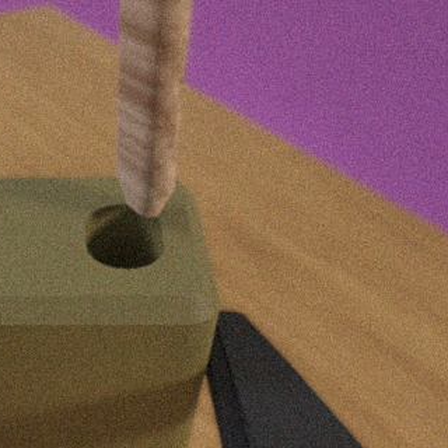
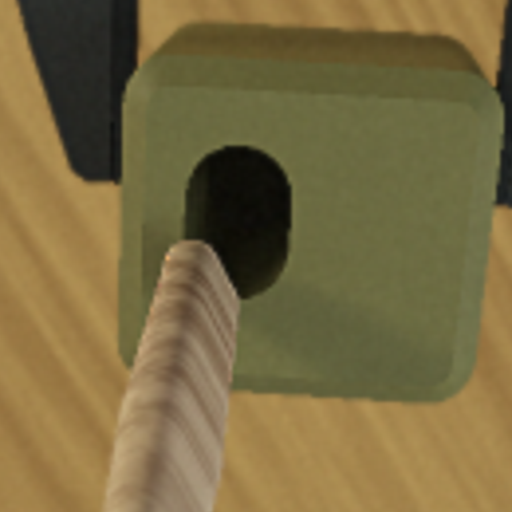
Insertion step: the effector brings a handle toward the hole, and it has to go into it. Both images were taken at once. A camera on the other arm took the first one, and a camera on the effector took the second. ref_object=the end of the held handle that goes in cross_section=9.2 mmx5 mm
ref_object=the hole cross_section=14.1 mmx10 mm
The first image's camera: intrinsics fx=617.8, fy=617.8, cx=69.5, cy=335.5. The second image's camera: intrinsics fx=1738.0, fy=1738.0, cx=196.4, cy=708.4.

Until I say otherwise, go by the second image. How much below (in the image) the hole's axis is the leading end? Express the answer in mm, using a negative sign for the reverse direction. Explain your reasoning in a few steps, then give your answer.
Leading end at (204, 276), hole at (237, 223)
Gap along the axis ≈ 1.1 mm
Pushed straight in, it lands at (204, 274)
Its miss has a component of 50.9 px down in the image
Scale that way ≈ 10.78 px/mm
Offset = 50.9 / 10.78 = 4.7 mm
Answer: 4.7
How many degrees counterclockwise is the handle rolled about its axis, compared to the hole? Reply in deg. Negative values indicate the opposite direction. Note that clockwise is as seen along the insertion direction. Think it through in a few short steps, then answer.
Across its leading end, its midline runs from (189, 284) to (218, 269)
Matched to the hole, that would run from (188, 275) to (220, 277)
So it's rolled about 31° counterclockwise
Answer: 31
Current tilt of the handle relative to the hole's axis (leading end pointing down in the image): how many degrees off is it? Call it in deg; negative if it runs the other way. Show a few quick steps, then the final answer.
Leading end at (204, 276)
50 mm back along its center line: (169, 446)
If it were straight, that would be at (152, 435)
The difference has a component of 10.5 px down in the image
At about 14.1 px/mm, that's 10.5 / 14.1 = 0.7 mm
Its tail end leans asin(0.7 / 50) = 1° that way, so its leading end points up in the image
Answer: -1
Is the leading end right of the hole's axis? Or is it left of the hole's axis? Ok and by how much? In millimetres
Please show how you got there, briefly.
Leading end at (204, 276), hole at (237, 223)
Gap along the axis ≈ 1.1 mm
Pushed straight in, it lands at (204, 274)
Its miss has a component of 32.0 px left
Scale that way ≈ 10.61 px/mm
Offset = 32.0 / 10.61 = 3.0 mm
Answer: Left, 3.0 mm
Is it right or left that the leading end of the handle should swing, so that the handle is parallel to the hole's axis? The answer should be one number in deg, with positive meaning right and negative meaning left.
1
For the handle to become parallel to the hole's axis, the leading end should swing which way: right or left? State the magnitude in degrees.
Right, 1 deg
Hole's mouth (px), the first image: (124, 234)
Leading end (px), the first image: (143, 206)
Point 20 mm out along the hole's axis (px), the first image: (133, 82)
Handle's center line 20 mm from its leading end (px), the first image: (152, 53)
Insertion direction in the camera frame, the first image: [0.01, 0.70, 0.71]
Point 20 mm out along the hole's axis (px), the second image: (224, 269)
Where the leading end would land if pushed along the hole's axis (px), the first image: (142, 213)
